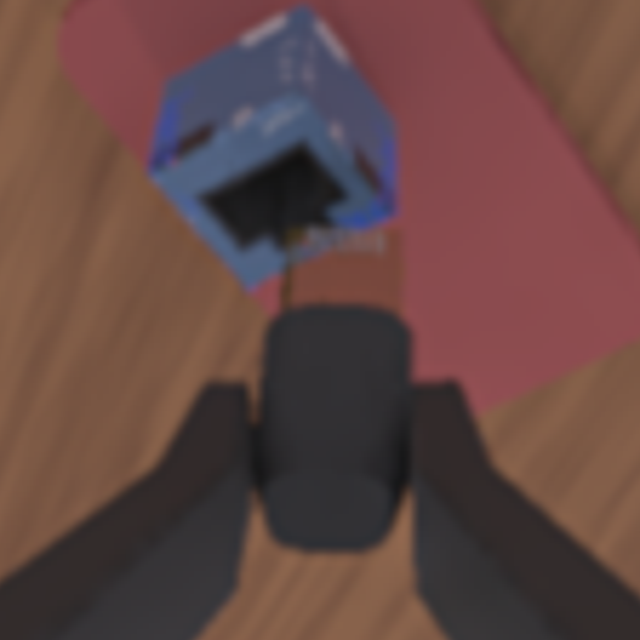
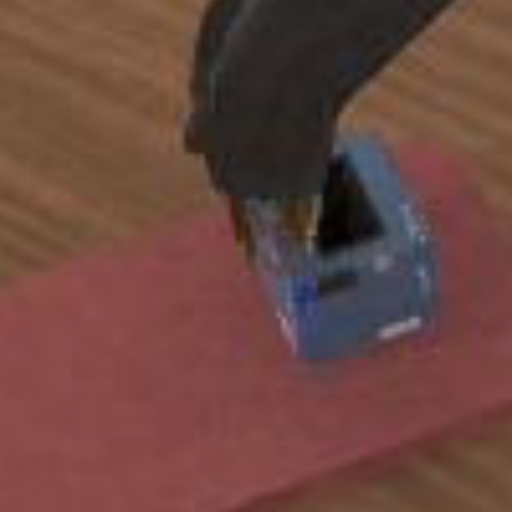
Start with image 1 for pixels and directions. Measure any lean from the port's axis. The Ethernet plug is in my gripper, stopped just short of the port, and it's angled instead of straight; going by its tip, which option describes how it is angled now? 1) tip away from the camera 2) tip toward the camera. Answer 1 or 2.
2
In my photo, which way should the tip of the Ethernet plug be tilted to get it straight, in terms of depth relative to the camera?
Away from the camera
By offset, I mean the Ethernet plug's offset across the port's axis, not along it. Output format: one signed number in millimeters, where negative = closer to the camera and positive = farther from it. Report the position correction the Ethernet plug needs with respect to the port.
-3.4
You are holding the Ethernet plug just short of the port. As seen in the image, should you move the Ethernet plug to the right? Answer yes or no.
No
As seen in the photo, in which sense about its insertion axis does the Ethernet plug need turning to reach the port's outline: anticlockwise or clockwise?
anticlockwise
